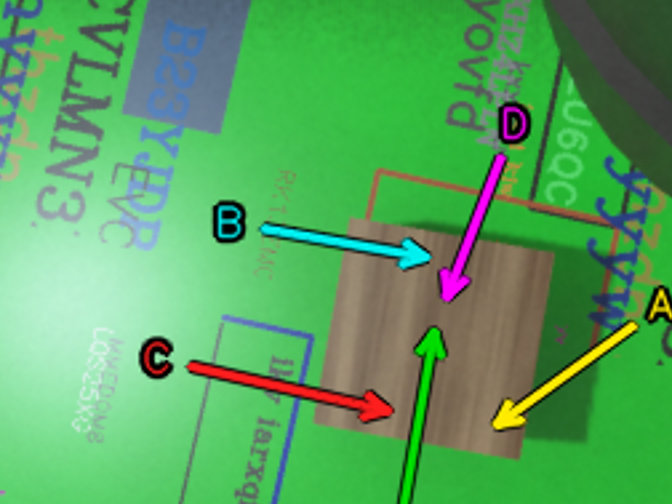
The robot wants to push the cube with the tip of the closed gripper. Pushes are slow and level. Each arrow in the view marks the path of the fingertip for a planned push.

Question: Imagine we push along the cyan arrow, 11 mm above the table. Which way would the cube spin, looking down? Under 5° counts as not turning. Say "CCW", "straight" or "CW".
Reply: CW

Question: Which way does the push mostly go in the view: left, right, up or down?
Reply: right

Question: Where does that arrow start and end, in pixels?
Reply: From (264, 228) to (425, 257)
